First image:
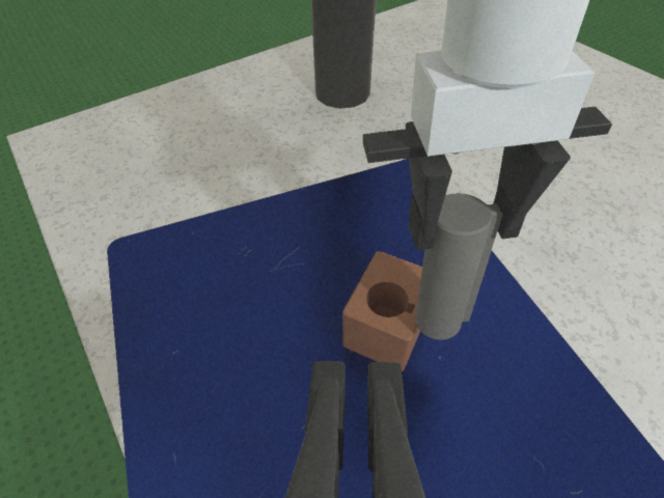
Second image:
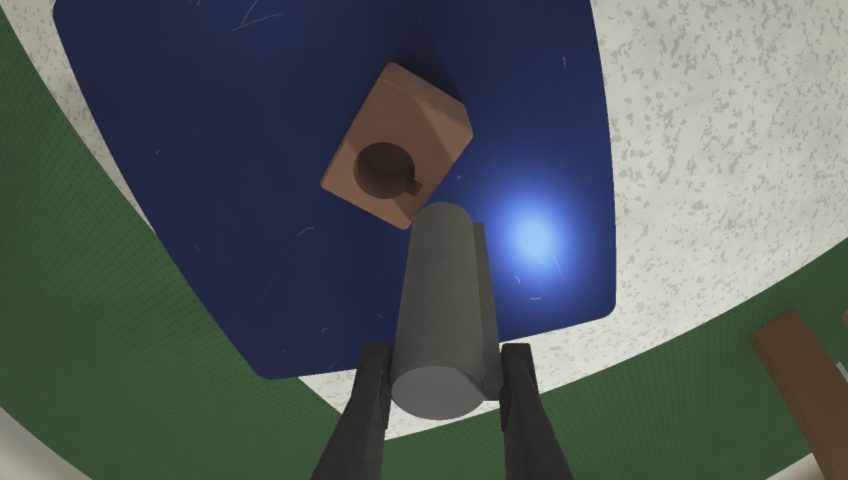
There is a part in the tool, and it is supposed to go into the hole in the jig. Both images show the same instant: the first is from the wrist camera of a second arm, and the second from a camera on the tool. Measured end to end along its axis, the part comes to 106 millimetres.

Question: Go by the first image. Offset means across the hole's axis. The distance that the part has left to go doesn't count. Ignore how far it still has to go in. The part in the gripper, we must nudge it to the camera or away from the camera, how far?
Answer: Away from the camera, 14 mm.
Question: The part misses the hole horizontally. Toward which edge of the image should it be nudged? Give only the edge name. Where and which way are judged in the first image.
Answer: left
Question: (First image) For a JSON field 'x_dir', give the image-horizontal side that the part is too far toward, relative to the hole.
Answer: right
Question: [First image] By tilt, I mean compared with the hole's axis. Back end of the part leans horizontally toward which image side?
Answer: Left
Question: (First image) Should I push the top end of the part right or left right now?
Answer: Right
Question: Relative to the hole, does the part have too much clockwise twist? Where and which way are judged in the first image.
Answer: No.
